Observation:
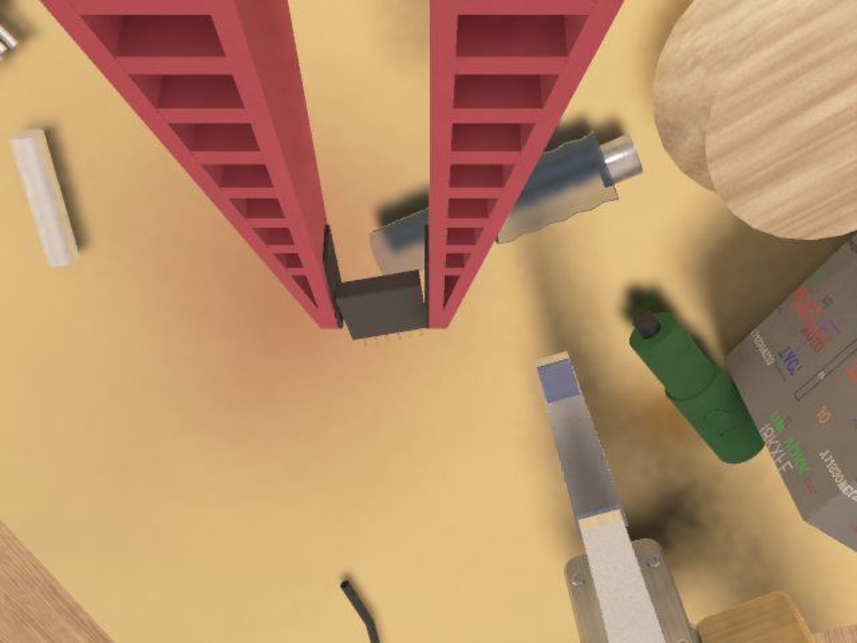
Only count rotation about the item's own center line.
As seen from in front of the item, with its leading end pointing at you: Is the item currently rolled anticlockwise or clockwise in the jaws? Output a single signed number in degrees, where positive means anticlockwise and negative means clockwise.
-9
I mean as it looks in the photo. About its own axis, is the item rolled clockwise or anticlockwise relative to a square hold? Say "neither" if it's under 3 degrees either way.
anticlockwise
